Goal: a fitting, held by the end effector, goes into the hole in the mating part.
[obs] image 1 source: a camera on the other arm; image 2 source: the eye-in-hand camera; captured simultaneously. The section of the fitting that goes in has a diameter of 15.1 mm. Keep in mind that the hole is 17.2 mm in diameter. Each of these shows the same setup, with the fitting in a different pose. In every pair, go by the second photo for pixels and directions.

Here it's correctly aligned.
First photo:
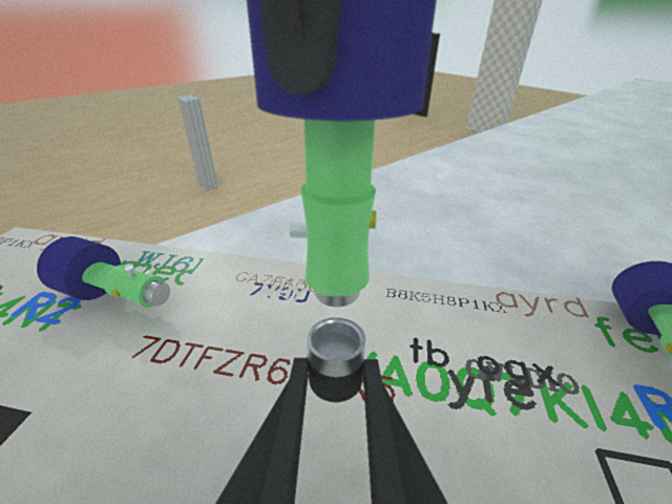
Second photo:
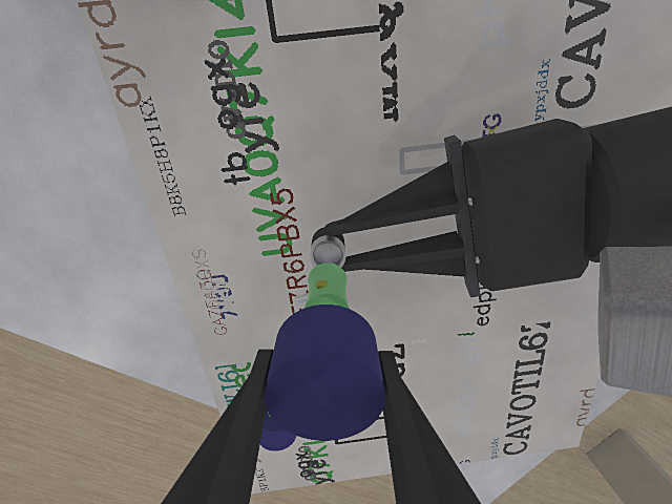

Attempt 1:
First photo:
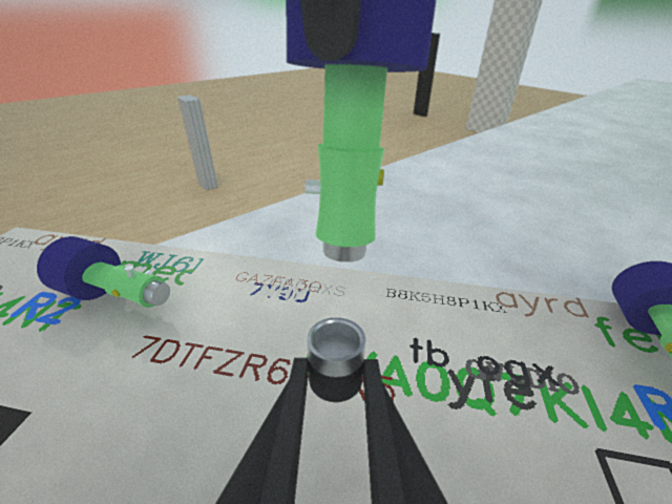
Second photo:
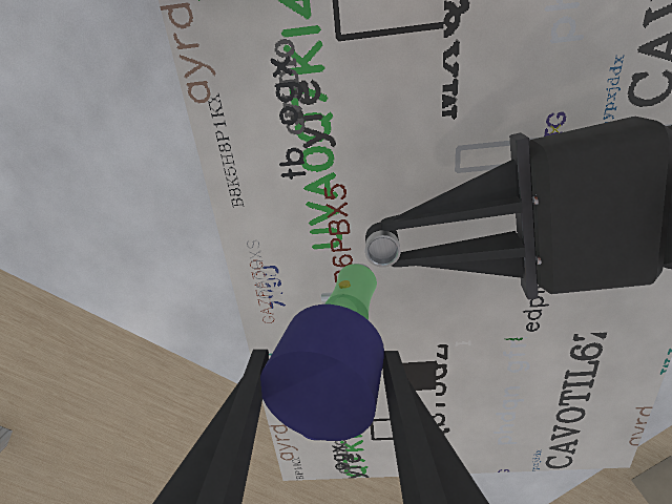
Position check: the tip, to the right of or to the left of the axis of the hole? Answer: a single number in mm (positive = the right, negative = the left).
-13
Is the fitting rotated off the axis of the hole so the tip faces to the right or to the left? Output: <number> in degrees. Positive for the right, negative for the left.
8
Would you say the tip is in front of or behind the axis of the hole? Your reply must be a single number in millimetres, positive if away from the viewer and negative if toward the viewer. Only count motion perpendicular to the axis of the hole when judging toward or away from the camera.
1

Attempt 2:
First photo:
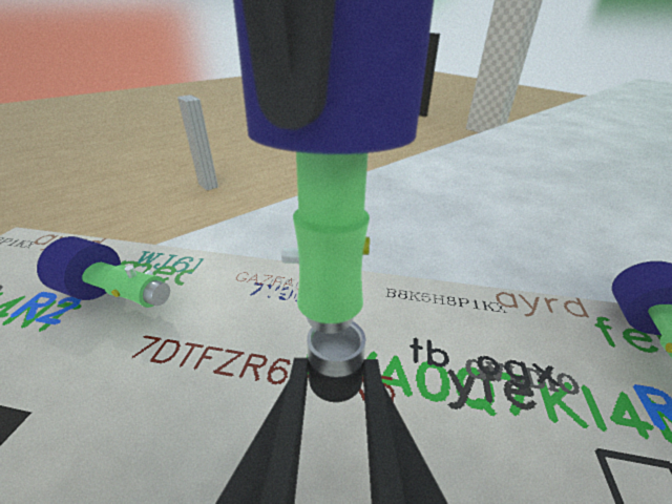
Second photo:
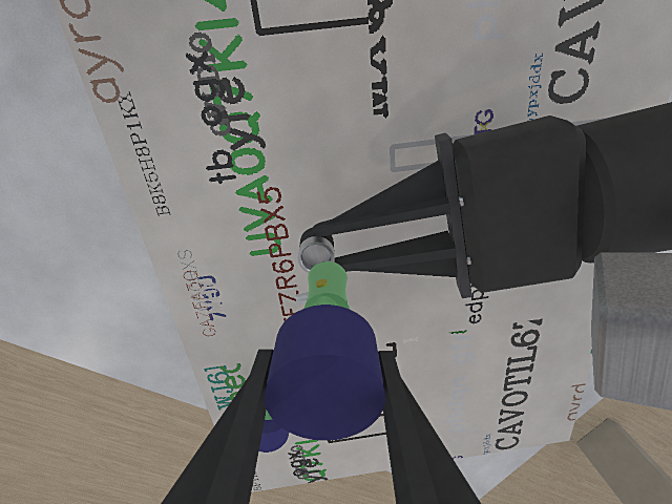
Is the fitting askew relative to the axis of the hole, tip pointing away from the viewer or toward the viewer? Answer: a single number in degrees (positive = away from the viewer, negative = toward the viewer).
0
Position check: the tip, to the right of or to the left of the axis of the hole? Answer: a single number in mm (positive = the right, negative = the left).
6
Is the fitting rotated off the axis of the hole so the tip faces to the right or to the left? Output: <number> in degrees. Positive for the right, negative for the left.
1
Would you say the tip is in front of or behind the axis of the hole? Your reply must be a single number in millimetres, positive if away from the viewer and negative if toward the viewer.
0

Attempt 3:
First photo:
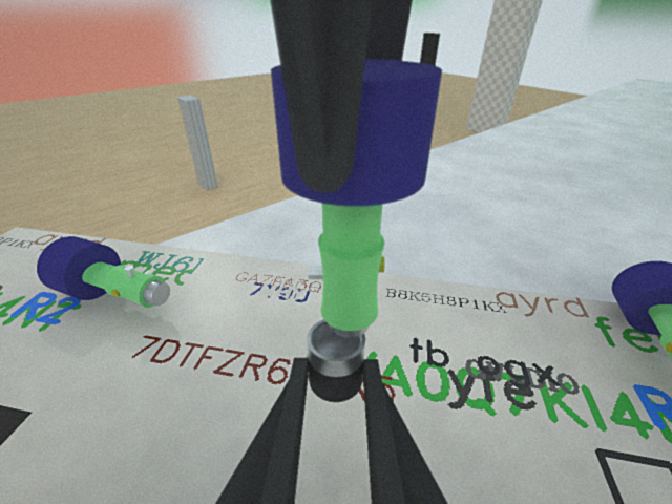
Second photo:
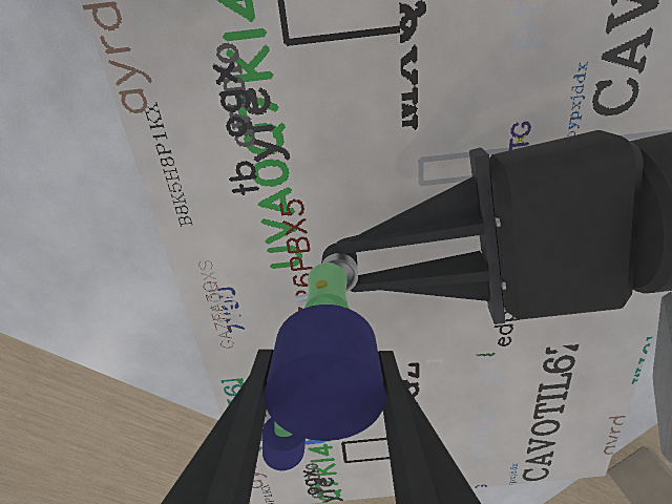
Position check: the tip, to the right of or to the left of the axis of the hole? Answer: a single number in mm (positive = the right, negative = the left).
-6
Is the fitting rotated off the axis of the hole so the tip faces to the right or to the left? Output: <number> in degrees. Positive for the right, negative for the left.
-3
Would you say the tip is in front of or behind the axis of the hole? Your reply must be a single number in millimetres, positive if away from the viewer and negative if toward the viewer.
-3

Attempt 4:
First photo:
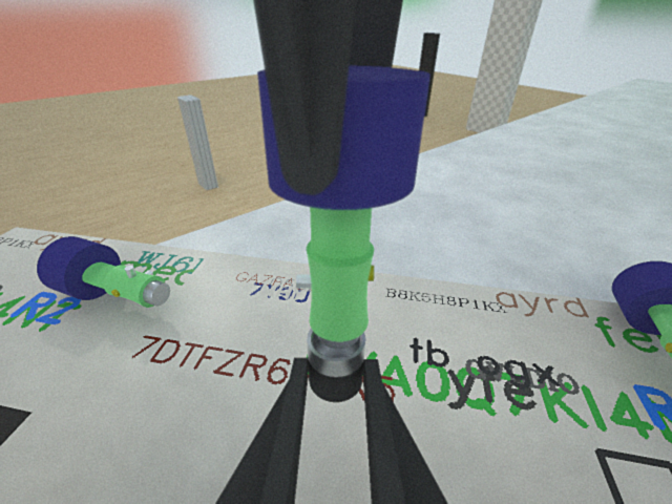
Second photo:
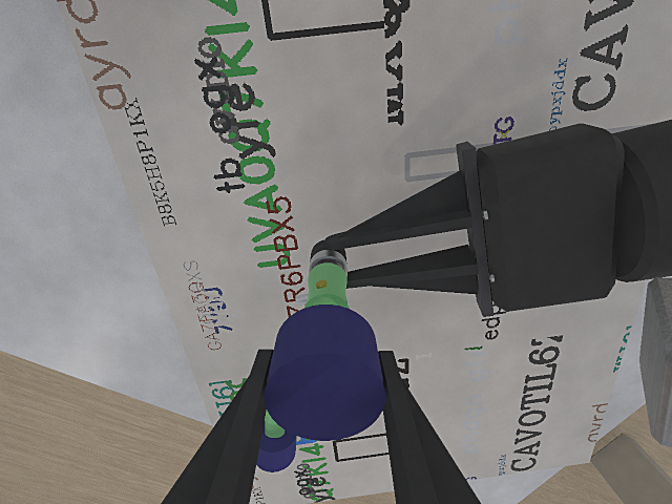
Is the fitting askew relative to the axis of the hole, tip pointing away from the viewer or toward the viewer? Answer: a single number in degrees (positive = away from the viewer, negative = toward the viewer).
0
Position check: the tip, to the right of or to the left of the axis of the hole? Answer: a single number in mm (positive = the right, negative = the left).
0
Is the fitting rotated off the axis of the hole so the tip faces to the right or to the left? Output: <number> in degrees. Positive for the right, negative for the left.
0
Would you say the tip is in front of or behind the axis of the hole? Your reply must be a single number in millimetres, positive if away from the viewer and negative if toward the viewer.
-1

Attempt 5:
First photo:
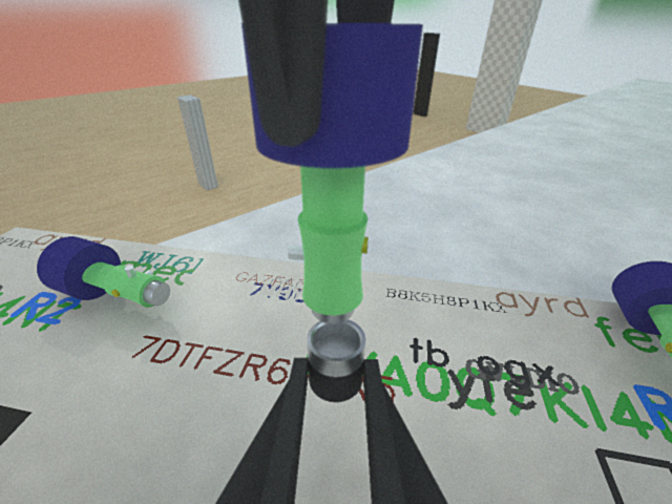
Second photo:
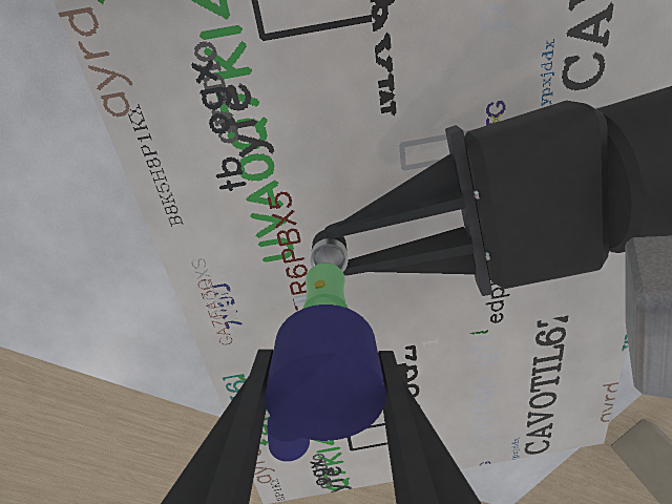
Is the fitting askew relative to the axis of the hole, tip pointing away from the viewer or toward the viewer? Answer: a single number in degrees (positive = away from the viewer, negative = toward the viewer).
0
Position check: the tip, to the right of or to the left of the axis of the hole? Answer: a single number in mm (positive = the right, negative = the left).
-2
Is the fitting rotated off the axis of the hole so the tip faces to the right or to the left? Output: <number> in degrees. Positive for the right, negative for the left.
-1
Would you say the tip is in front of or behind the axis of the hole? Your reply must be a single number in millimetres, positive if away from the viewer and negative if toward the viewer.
2
